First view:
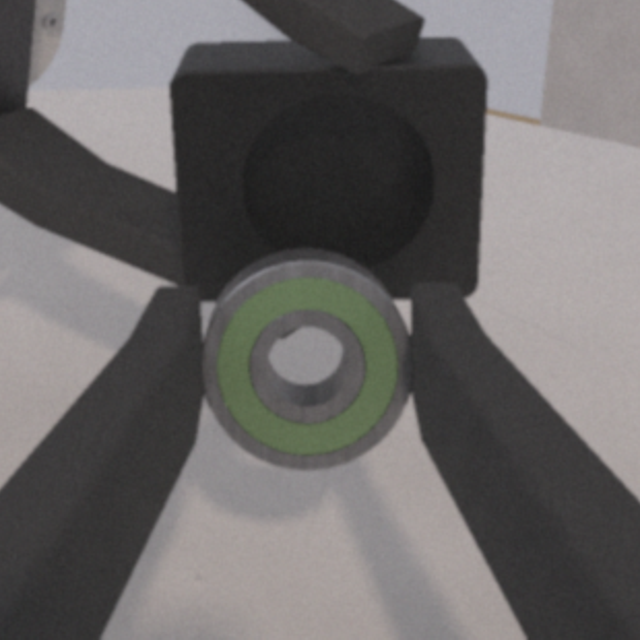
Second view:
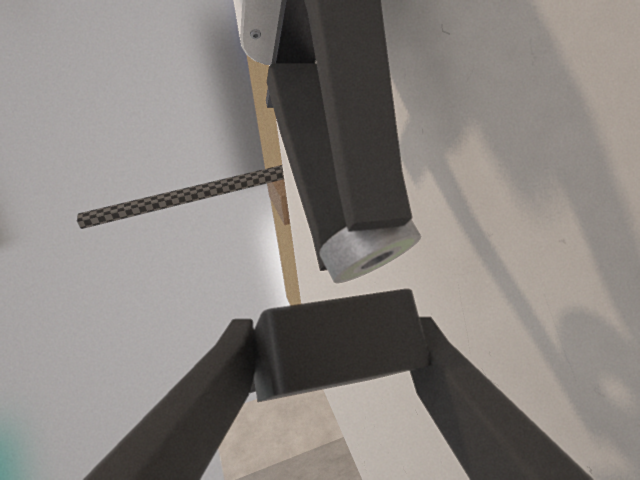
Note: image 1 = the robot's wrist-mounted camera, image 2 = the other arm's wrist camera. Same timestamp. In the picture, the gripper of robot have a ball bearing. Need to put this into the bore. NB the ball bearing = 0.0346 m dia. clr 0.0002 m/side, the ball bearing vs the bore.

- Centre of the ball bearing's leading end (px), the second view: [377, 260]
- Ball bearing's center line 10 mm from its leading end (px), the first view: [307, 364]
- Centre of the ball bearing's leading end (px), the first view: [305, 347]
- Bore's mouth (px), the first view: [338, 186]
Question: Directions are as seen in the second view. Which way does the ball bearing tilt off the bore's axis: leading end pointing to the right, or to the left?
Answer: Right
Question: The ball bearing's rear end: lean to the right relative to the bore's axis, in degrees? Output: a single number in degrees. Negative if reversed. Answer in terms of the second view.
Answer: -15
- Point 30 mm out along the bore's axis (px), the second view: [302, 237]
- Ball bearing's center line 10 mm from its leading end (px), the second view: [364, 235]
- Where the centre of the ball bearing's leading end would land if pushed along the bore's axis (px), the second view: [388, 304]
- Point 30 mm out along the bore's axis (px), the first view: [346, 258]
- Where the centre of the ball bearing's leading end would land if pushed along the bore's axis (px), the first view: [304, 302]
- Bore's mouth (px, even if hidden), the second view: [318, 318]
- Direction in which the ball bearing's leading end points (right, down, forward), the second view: [0.44, 0.86, -0.27]
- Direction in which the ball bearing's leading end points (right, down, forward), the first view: [0.00, -0.07, 1.00]
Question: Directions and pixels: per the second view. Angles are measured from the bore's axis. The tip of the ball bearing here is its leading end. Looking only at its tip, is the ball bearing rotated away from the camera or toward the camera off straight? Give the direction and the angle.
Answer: Away from the camera, 3°
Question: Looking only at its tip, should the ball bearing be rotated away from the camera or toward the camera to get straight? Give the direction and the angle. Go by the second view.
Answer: Toward the camera, 3°
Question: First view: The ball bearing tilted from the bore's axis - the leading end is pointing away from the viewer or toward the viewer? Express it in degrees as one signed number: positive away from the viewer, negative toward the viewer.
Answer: 15
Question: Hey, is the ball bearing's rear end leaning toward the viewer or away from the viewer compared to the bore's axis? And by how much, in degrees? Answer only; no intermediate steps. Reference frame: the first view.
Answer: 15° toward
